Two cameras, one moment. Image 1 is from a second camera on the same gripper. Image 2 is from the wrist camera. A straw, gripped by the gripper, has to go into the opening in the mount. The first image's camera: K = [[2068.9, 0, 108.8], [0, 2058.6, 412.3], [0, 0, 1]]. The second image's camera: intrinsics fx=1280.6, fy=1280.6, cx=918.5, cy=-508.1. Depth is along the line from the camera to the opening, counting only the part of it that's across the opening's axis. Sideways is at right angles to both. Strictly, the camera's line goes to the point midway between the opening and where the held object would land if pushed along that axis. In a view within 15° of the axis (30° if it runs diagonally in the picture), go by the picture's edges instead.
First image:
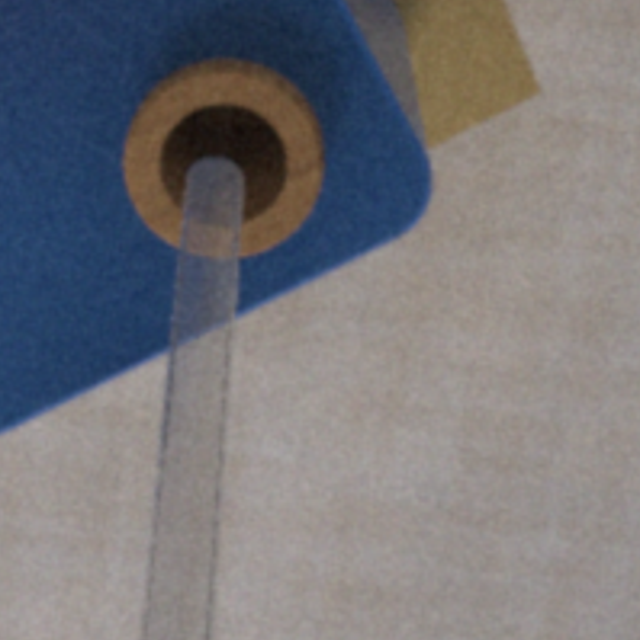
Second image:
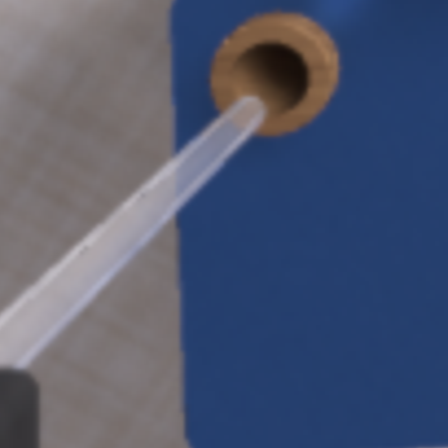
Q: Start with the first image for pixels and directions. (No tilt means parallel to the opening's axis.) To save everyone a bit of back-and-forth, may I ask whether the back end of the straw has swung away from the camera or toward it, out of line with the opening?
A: Away

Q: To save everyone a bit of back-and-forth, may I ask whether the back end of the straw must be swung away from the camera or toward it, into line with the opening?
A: Toward

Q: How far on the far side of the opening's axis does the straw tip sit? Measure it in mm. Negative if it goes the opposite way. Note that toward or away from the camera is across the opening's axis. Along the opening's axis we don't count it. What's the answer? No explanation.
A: -0.9

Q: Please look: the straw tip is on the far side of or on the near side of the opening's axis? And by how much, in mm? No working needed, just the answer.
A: 0.9 mm to the near side
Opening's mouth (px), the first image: (223, 165)
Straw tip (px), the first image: (215, 181)
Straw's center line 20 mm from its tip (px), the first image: (201, 340)
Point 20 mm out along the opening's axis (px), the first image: (214, 247)
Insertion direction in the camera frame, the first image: [0.08, -0.41, 0.91]
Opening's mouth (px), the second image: (270, 79)
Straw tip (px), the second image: (247, 114)
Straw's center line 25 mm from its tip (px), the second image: (186, 172)
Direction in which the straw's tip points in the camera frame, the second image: [-0.23, 0.20, 0.95]
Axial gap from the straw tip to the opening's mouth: 7.2 mm
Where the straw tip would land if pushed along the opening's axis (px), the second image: (269, 86)
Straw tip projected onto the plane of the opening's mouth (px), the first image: (218, 154)

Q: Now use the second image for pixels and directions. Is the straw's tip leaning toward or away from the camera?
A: It's leaning away from the camera.

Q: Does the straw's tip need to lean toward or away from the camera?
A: It needs to lean toward the camera.
